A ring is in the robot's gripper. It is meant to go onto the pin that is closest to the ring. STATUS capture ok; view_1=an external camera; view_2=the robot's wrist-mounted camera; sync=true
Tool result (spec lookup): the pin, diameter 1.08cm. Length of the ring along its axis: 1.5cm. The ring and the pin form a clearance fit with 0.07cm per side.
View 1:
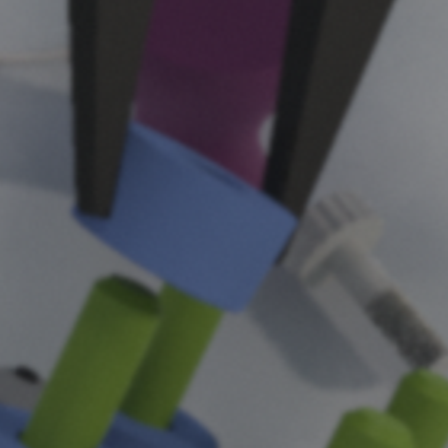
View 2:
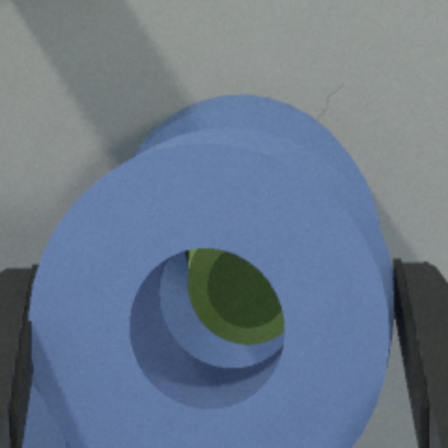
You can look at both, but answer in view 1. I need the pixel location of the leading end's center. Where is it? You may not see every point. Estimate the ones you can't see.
(155, 261)
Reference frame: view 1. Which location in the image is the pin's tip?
(134, 285)
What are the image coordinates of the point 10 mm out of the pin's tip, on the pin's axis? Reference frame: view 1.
(164, 223)
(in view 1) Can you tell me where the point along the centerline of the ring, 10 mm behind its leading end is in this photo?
(192, 200)
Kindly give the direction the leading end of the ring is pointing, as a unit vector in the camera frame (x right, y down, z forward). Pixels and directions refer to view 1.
[-0.50, 0.85, 0.19]
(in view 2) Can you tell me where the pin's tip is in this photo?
(248, 285)
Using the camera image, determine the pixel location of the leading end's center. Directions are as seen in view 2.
(230, 294)
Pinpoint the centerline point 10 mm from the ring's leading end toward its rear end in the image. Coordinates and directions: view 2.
(214, 316)
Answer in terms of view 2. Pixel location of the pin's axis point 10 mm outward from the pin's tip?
(250, 306)
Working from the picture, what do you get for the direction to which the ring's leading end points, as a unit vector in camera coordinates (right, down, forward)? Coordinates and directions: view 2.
[0.13, 0.11, 0.99]
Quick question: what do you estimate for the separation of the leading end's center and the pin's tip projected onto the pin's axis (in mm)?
4 mm
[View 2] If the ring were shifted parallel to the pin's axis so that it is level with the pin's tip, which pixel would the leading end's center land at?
(229, 286)
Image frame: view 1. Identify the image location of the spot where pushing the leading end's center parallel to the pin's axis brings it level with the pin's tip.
(142, 287)
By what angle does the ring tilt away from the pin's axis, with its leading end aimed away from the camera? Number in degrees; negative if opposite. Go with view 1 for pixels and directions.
-5
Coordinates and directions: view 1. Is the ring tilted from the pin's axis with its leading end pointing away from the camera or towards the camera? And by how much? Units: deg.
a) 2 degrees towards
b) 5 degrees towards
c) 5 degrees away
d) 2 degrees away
b
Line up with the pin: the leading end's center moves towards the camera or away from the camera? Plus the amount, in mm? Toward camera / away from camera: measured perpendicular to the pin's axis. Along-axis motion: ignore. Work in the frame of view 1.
Towards, 1 mm
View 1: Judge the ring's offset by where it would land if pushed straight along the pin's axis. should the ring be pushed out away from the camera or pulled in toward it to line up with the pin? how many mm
pulled in toward the camera, 1 mm
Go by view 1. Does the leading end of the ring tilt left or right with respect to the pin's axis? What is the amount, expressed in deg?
Left, 6 degrees
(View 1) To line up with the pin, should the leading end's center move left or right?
Left
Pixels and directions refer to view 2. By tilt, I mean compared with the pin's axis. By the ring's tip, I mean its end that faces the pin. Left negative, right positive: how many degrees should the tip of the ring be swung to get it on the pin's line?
-8°
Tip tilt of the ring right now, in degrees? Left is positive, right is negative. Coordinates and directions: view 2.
-8°
